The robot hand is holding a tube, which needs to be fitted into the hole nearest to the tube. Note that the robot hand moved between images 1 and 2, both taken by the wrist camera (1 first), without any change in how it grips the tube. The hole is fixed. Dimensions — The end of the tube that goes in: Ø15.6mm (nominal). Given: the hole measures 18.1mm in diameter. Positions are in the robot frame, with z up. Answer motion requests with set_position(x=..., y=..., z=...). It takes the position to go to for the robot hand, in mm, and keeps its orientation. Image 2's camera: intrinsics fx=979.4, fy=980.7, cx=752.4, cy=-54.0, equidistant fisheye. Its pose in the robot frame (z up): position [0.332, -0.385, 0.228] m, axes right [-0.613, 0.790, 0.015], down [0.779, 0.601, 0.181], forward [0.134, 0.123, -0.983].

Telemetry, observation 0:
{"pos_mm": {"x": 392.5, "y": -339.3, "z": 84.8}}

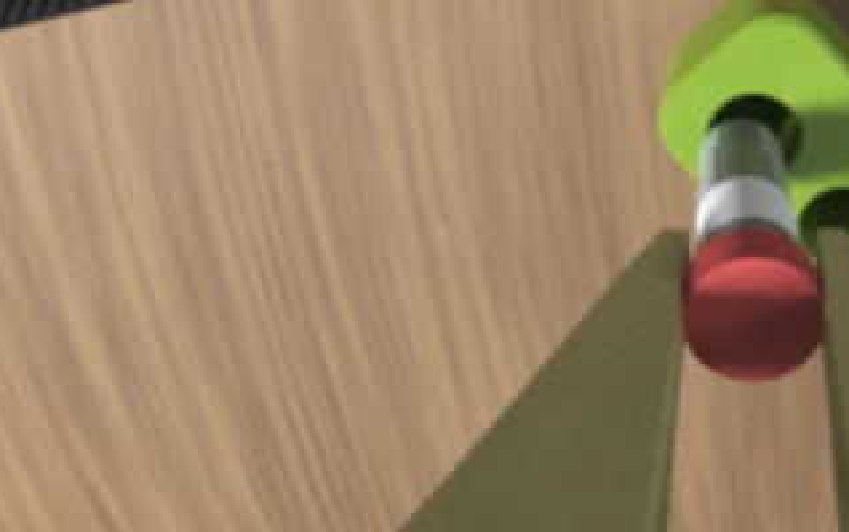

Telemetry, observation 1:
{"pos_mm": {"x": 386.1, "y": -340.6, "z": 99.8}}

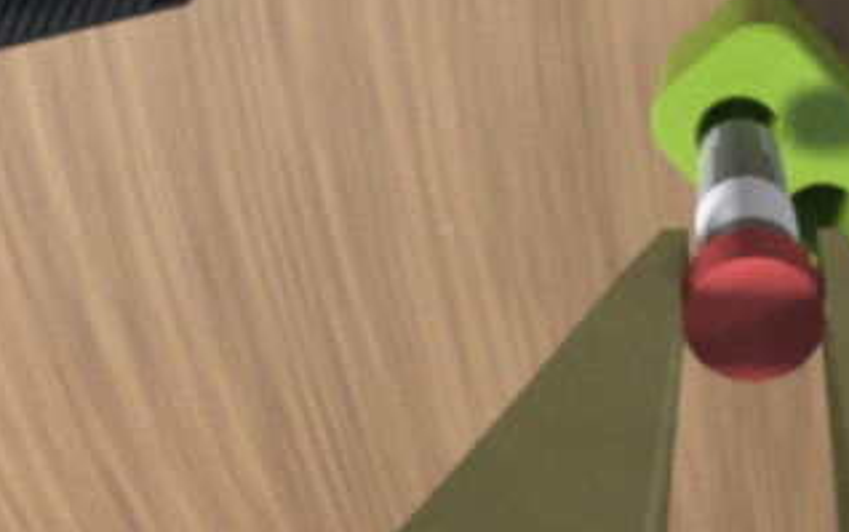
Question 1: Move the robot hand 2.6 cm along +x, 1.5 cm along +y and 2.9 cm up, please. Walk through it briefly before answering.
Now at {"x": 386.1, "y": -340.6, "z": 99.8}
Move by {"x": 26.0, "y": 15.0, "z": 29.0}
x: 386.1 + 26.0 = 412.1
y: -340.6 + 15.0 = -325.6
z: 99.8 + 29.0 = 128.8
=> set_position(x=412.1, y=-325.6, z=128.8)

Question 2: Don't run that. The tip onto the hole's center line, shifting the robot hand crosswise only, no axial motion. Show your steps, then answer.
Now at {"x": 386.1, "y": -340.6, "z": 99.8}
Move by {"x": 2.7, "y": 1.9, "z": 0.0}
x: 386.1 + 2.7 = 388.8
y: -340.6 + 1.9 = -338.7
z: 99.8 + 0.0 = 99.8
=> set_position(x=388.8, y=-338.7, z=99.8)
